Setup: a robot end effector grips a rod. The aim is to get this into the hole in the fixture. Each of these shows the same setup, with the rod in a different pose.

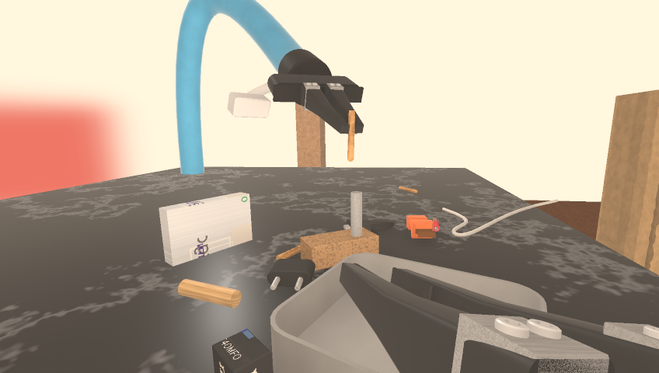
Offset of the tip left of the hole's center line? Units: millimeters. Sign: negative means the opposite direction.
5.6
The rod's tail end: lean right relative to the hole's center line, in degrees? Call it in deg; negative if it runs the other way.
2
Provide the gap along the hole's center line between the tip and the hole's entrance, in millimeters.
27.7 mm

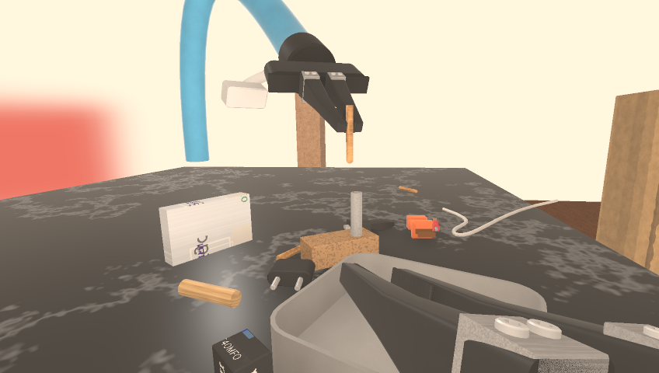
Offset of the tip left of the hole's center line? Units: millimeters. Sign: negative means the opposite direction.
6.0
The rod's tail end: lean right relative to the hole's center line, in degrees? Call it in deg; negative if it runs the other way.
0
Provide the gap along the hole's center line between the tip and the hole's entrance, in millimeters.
28.9 mm

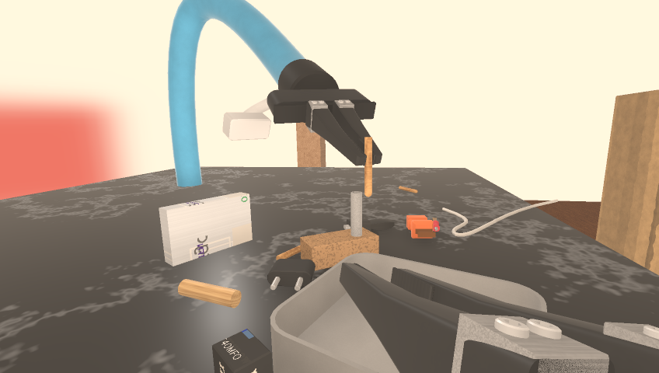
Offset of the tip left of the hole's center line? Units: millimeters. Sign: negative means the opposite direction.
-10.8
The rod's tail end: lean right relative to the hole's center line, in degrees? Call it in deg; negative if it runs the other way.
0
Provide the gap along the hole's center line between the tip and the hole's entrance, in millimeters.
1.3 mm

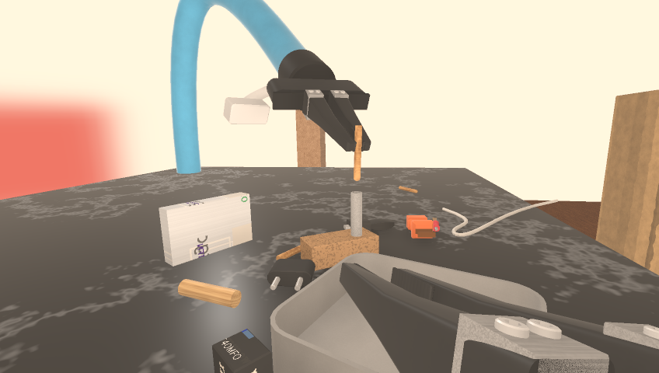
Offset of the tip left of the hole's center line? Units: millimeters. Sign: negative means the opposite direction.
-0.5
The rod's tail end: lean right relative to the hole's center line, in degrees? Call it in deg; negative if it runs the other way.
2
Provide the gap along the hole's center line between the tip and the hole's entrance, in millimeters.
11.5 mm
